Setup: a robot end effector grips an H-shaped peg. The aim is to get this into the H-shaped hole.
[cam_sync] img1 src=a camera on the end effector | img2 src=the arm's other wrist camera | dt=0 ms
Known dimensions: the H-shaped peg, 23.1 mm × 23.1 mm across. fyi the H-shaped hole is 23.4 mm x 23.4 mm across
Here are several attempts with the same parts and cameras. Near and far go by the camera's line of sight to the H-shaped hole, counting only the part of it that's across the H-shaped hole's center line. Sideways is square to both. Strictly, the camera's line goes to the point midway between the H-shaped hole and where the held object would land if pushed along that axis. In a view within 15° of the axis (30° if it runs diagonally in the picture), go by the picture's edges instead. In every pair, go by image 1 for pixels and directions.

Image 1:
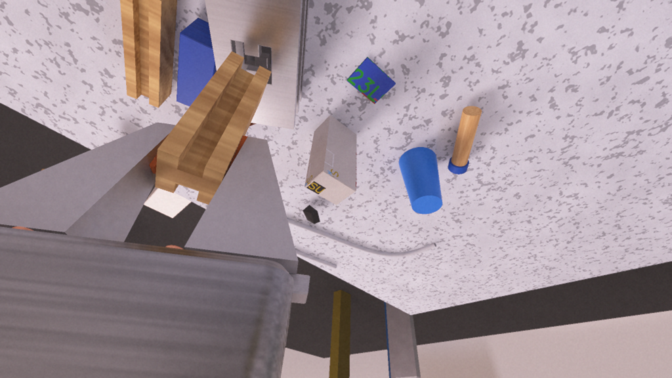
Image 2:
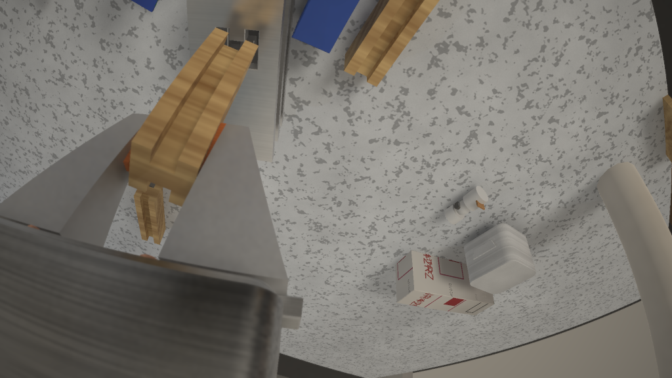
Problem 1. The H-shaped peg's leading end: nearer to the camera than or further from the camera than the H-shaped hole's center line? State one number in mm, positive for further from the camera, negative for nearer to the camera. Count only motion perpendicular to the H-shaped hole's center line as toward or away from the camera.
2.7

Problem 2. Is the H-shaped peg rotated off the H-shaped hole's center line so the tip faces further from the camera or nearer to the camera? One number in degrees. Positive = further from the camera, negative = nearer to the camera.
0

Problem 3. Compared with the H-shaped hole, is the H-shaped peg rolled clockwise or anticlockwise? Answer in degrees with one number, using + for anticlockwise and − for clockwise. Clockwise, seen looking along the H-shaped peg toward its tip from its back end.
-19

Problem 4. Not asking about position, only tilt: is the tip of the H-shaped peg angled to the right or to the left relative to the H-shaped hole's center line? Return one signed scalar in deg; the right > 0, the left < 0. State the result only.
0
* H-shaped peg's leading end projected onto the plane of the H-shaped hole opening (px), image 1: (252, 68)
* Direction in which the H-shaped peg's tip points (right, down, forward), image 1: [0.05, -0.74, 0.67]
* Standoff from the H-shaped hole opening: 13.5 mm

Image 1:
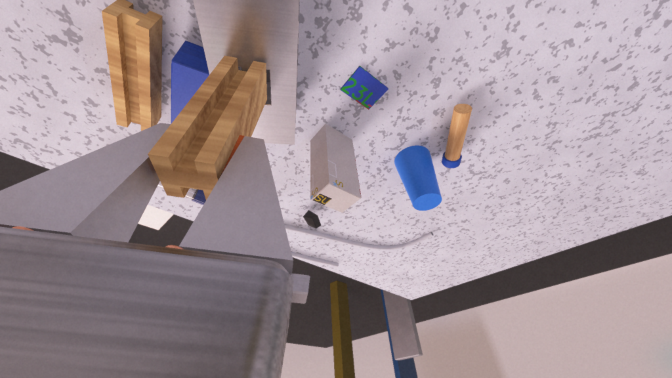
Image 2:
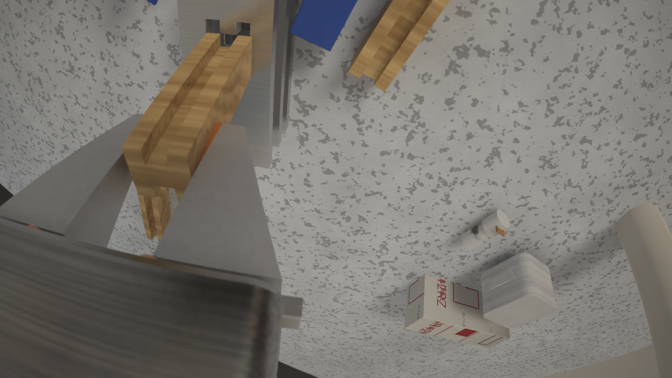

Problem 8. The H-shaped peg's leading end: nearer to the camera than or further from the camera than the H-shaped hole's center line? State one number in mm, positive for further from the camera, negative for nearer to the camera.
-5.2

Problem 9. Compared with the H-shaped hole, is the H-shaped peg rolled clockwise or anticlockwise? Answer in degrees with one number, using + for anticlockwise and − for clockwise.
-1

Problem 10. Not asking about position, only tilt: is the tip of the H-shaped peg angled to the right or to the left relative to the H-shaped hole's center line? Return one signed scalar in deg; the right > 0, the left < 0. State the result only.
7
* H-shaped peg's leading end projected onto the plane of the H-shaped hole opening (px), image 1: (247, 77)
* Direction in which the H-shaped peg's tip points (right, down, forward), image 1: [0.05, -0.74, 0.67]
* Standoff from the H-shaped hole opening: 1.7 mm

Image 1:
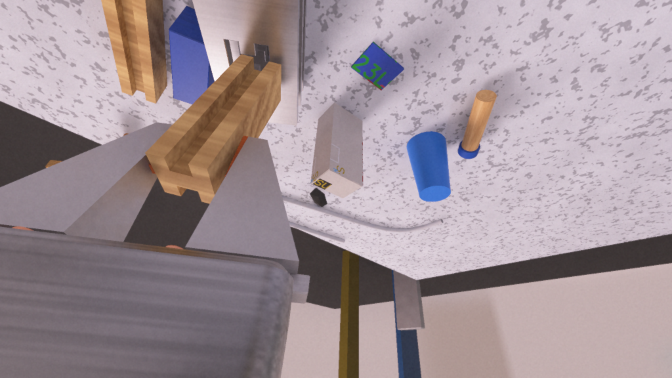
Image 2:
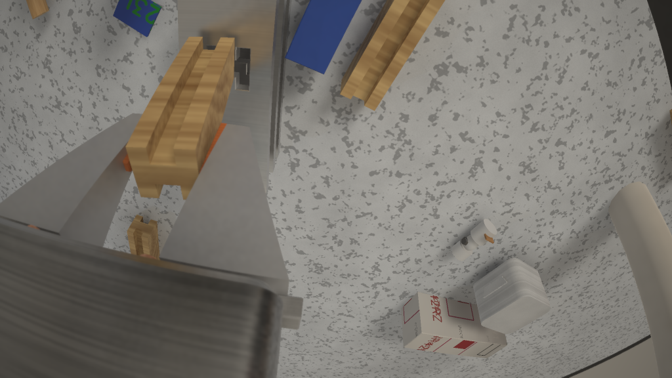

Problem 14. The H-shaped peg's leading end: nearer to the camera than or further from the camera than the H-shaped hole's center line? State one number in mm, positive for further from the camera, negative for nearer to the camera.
3.3

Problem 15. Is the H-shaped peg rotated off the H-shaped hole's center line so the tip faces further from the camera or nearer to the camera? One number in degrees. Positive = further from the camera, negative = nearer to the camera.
2

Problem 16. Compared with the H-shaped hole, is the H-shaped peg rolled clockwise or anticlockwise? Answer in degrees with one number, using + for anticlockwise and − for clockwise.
-2

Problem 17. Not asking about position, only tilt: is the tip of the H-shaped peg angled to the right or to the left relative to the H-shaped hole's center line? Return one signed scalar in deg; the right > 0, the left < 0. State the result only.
11
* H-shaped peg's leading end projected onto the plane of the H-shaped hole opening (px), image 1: (263, 74)
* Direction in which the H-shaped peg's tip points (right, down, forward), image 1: [0.19, -0.74, 0.64]
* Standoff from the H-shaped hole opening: 3.6 mm
